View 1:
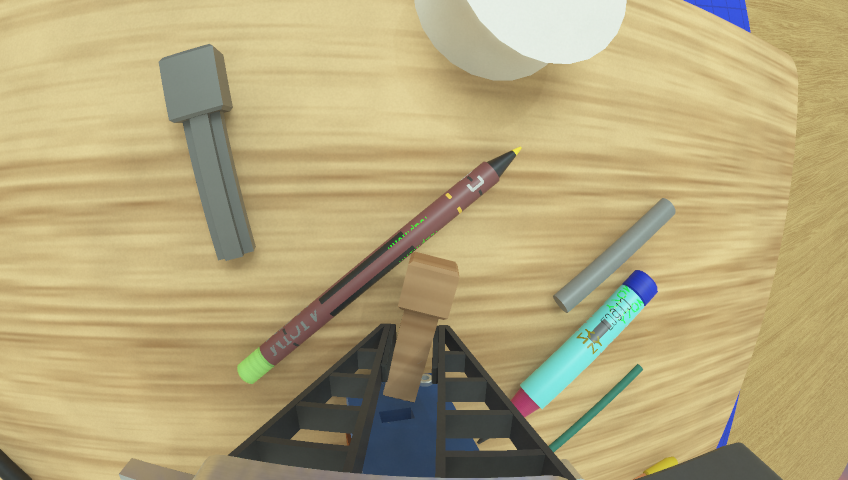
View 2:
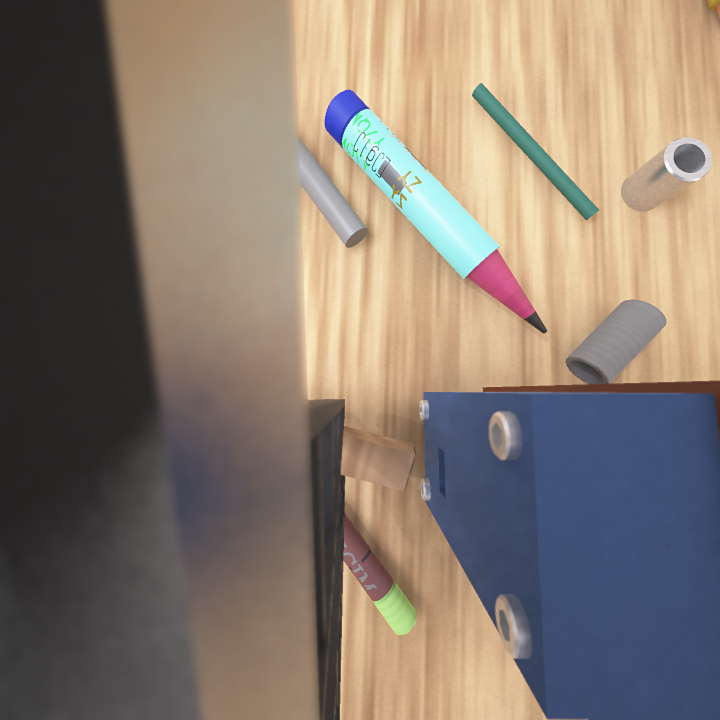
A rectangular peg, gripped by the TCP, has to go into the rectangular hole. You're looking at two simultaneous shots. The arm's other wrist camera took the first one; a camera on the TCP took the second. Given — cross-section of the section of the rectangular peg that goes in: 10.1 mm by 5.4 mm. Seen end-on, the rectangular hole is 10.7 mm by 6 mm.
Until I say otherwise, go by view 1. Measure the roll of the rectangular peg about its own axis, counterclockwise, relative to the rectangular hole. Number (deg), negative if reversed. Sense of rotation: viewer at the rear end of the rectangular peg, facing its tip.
-17
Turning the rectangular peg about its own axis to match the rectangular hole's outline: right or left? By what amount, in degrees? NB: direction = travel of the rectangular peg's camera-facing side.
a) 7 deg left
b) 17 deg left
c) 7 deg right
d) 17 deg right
d
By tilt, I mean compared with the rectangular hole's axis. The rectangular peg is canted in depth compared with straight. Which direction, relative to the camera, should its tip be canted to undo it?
Away from the camera
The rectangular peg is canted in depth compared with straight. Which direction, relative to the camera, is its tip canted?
Toward the camera
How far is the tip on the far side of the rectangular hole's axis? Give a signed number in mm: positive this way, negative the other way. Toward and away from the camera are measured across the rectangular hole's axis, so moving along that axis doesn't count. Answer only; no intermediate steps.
0.3
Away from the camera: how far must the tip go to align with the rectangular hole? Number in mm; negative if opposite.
-0.3
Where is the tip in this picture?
(399, 395)
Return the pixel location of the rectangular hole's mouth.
(396, 415)
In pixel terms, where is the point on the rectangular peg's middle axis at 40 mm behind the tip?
(430, 277)
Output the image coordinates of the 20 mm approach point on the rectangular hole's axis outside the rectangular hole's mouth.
(394, 362)
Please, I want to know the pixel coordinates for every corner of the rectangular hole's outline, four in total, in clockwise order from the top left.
(378, 411), (410, 407), (415, 418), (381, 422)
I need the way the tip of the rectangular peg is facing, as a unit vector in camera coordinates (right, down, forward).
[-0.25, 0.95, 0.18]
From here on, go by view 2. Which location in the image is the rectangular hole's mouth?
(441, 472)
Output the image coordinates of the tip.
(410, 467)
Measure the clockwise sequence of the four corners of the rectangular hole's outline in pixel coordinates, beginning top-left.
(438, 447), (444, 451), (445, 498), (439, 490)
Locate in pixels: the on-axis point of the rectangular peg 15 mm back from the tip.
(351, 452)
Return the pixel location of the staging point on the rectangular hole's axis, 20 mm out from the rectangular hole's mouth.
(360, 471)
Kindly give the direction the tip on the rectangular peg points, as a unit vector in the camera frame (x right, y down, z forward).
[0.97, 0.25, -0.03]
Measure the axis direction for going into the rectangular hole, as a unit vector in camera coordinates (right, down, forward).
[1.00, 0.00, -0.01]
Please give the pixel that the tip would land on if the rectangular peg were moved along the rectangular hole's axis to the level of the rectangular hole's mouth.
(441, 467)
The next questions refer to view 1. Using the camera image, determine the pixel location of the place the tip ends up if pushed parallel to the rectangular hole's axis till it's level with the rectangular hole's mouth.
(399, 414)
